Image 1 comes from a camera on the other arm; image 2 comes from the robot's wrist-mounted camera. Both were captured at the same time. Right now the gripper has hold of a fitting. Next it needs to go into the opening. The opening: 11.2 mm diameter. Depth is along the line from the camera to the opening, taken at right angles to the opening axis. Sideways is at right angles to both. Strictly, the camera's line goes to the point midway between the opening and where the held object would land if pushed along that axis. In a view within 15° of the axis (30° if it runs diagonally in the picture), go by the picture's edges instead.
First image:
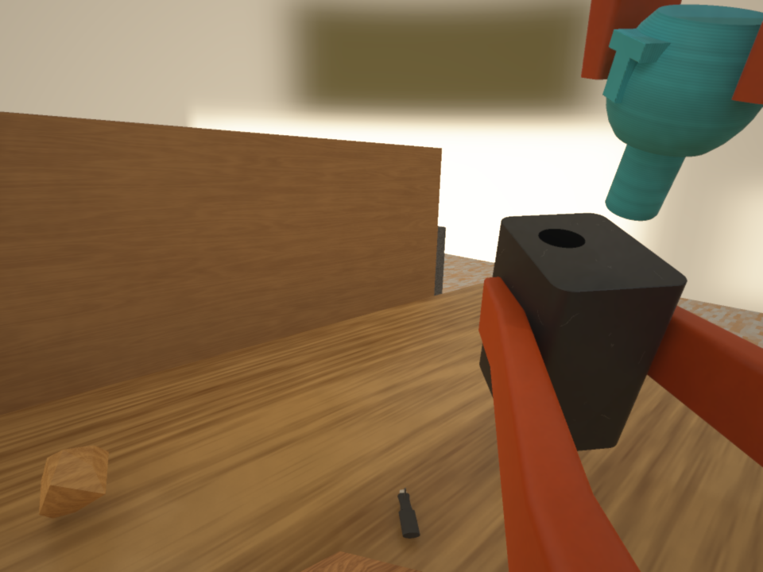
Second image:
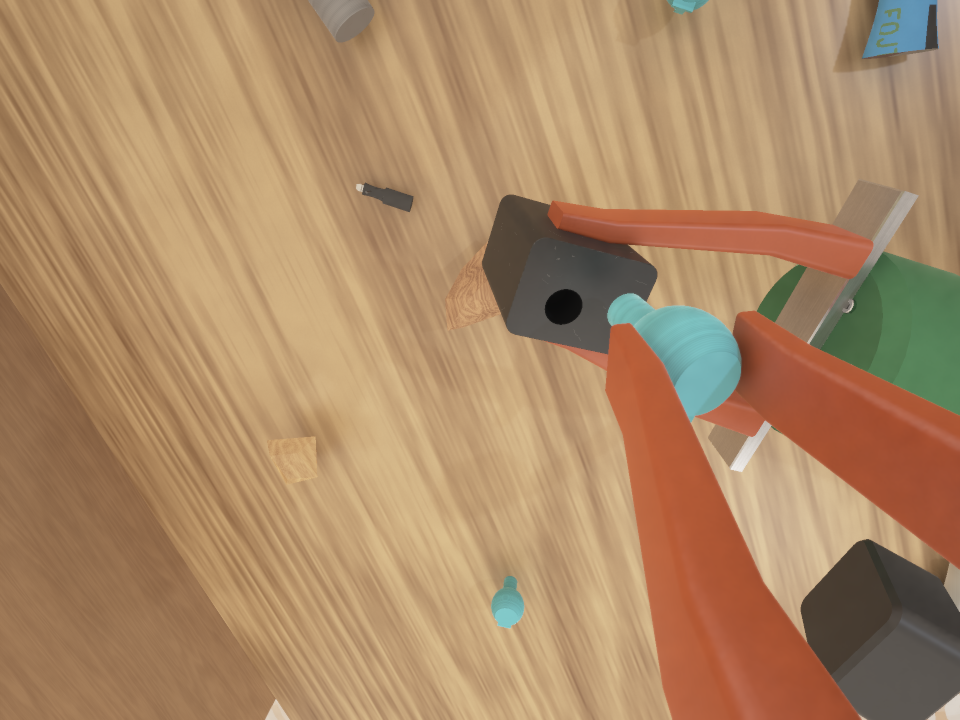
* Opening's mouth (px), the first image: [561, 237]
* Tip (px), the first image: [630, 208]
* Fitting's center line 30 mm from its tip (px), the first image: [697, 54]
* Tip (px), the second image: [624, 310]
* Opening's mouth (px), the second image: [563, 307]
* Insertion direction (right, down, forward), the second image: [-0.13, -0.48, 0.87]
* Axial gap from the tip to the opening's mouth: 12.3 mm
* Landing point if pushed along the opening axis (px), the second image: [609, 293]
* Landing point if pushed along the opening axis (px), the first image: [614, 258]
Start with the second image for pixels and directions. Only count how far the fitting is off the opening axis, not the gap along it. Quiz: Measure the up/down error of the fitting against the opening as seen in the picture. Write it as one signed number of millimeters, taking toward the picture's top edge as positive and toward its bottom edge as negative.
+3.6 mm
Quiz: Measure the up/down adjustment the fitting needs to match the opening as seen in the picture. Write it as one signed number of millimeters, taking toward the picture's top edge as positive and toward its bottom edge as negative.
-3.6 mm
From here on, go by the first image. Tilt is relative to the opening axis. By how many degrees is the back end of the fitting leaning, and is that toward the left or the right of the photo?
5°, toward the right.
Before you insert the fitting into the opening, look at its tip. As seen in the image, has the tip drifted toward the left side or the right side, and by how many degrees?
The left side, 5 degrees
